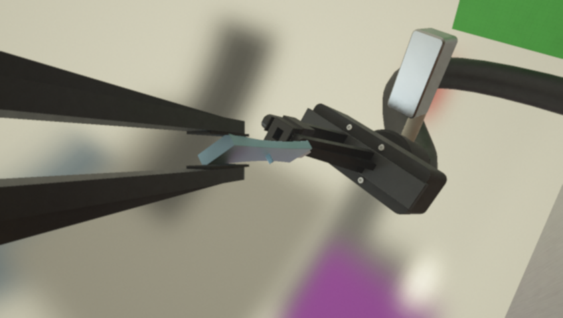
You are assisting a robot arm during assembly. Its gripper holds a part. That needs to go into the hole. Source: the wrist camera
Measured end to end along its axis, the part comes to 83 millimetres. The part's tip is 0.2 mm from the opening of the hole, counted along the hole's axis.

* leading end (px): (304, 152)
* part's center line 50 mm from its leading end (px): (261, 151)
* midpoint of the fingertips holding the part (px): (238, 150)
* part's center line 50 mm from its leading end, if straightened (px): (260, 151)
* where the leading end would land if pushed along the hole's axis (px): (304, 152)
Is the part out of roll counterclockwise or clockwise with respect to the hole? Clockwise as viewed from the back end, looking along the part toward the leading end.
clockwise
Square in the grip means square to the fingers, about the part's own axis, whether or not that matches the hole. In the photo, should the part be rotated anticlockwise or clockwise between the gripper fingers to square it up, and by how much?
It should be rotated 31° clockwise between the fingers.
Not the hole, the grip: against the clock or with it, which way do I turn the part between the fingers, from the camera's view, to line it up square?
with
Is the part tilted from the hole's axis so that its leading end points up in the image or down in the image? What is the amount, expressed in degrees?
0°
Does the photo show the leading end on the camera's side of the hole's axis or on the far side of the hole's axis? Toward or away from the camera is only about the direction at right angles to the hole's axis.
camera's side
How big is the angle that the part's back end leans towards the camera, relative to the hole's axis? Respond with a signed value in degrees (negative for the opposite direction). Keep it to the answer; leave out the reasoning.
0
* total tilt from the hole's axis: 1°
